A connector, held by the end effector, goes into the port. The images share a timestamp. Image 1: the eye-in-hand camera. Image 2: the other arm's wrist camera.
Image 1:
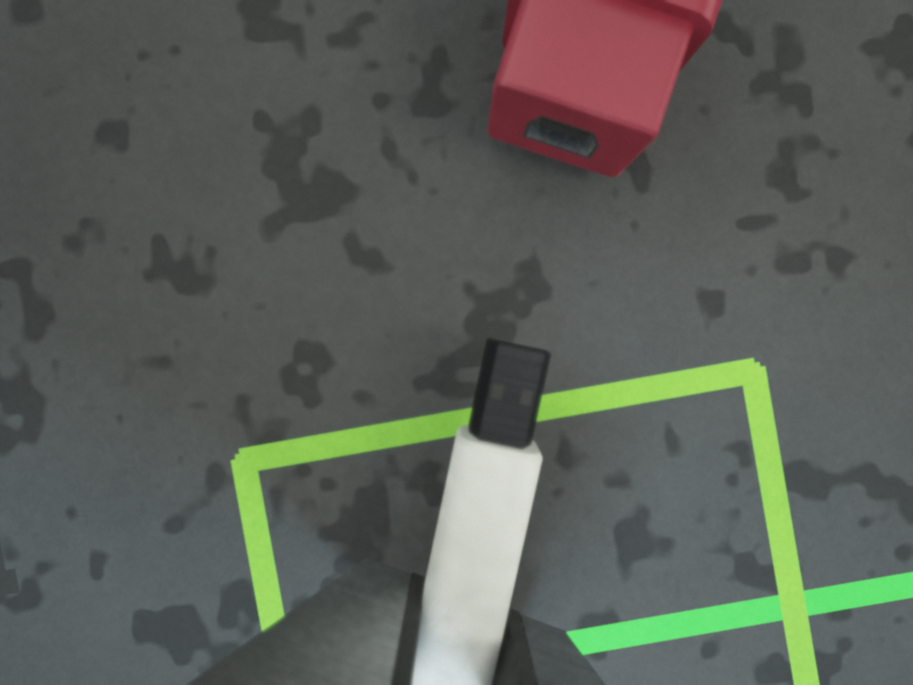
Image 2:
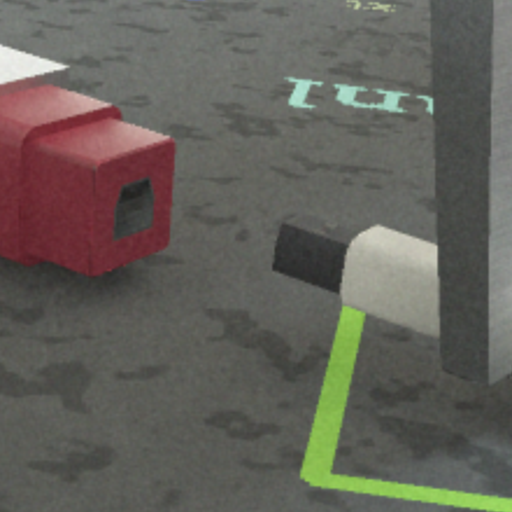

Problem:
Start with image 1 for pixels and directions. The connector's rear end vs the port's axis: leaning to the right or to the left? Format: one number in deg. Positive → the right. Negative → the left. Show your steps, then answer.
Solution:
Tip at [519, 345]
30 mm back along its center line: [469, 575]
If it were straight, that would be at [443, 573]
The difference has a component of 26.0 px to the right
At about 7.96 px/mm, that's 26.0 / 7.96 = 3.3 mm
Its rear end leans asin(3.3 / 30) = 6° that way, so its tip points to the left
So: 6
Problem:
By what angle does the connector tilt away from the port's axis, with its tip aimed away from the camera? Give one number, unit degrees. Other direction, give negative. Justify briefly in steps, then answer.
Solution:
Tip at [519, 345]
30 mm back along its center line: [469, 575]
If it were straight, that would be at [443, 573]
The difference has a component of 5.3 px further from the camera
At about 3.07 px/mm, that's 5.3 / 3.07 = 1.7 mm
Its rear end leans asin(1.7 / 30) = 3° that way, so its tip points nearer to the camera
So: -3
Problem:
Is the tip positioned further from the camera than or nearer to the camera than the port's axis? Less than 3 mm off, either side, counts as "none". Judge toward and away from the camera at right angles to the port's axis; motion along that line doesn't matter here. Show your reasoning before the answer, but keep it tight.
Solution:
Image 1: tip at [519, 345], port at [562, 136]
Image 2: tip at [287, 239], port at [134, 207]
Let g be the gap along the axis, d the offset away from image 1's camera, and s the offset to the right in image 1
s ≈ 3.2 mm
In image 1 it looks 24.7 mm out along the axis: 0.94 g + 0.35 d - 0.01 s = 24.7
In image 2 it looks -3.2 mm across the axis (down is positive): 0.86 d - 0.5 s = -3.2
Solving: g = 27.0 mm, d = -1.9 mm
So: none
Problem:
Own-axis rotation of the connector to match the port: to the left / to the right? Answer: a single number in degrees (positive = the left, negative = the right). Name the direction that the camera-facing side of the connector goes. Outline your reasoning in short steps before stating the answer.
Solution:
Across its tip, its midline runs from [487, 339] to [550, 352]
Matched to the port, that would run from [487, 339] to [550, 352]
So it's rolled about 0°
So: 0
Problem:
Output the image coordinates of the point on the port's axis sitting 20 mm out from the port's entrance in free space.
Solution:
[512, 285]
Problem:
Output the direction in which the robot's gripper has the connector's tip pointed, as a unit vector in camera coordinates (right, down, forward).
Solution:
[0.21, -0.98, -0.06]
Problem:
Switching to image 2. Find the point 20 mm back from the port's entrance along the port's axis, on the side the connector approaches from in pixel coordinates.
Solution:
[236, 244]
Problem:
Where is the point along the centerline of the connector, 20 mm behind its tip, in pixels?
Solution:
[407, 281]
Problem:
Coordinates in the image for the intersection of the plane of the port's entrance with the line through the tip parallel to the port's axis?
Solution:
[147, 190]
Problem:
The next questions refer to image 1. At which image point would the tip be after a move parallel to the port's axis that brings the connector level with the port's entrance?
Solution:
[588, 138]
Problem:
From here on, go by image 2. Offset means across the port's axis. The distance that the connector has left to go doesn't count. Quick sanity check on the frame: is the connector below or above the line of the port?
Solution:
Above
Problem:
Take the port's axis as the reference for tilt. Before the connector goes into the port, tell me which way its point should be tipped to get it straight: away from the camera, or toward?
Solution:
Away
